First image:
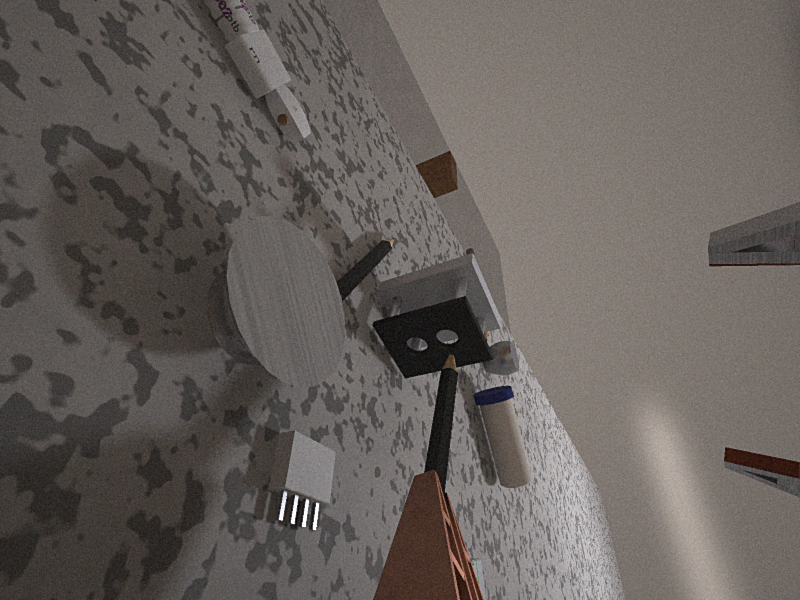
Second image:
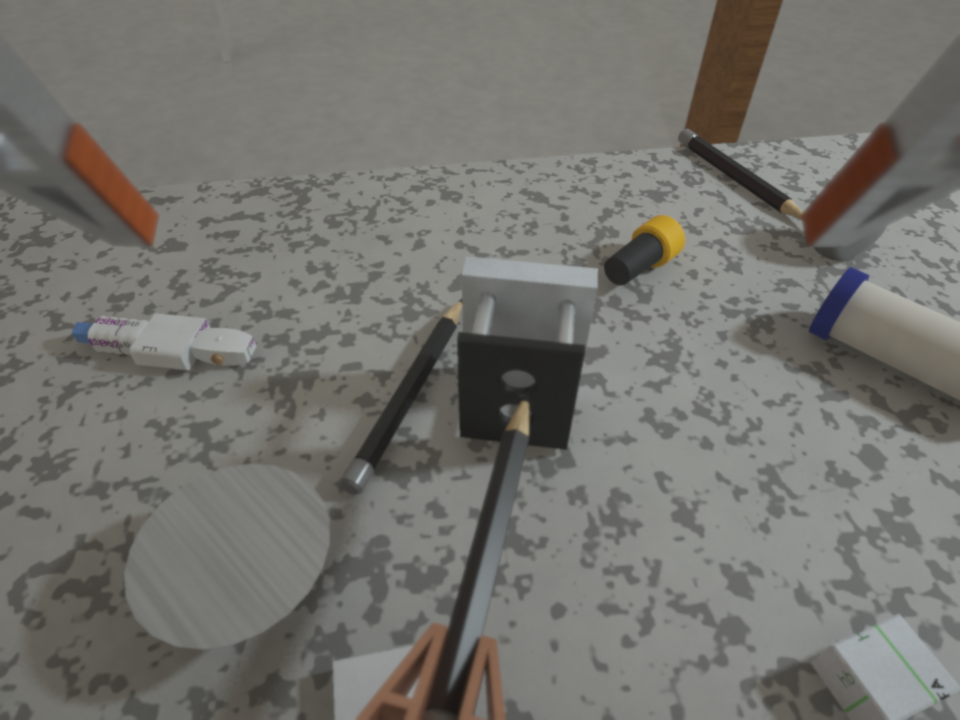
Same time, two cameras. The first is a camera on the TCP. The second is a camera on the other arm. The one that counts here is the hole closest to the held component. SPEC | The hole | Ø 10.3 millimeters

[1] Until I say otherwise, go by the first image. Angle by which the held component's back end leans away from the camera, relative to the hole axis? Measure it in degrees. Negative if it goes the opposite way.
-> -6
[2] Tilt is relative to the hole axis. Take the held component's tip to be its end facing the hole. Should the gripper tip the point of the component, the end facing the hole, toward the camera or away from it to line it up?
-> Toward the camera
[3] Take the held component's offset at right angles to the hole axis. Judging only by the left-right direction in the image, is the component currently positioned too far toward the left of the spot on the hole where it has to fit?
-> No
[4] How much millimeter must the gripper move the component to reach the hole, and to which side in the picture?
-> 3 mm to the left
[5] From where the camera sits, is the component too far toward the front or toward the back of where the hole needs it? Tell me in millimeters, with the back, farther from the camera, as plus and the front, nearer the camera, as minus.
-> +2 mm
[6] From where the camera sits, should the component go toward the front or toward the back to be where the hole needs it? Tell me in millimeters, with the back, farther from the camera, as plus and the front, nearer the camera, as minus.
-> -2 mm
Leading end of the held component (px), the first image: (452, 351)
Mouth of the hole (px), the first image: (446, 339)
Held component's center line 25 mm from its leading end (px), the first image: (447, 388)
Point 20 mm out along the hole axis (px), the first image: (442, 371)
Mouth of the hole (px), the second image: (517, 384)
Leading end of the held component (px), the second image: (527, 393)
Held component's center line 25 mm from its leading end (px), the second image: (509, 463)
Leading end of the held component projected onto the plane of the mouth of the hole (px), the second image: (528, 381)
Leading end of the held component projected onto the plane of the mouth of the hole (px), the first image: (453, 343)
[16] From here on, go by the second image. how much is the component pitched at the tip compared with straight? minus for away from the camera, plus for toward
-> -2°
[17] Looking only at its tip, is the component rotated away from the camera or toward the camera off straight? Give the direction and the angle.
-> Away from the camera, 2°
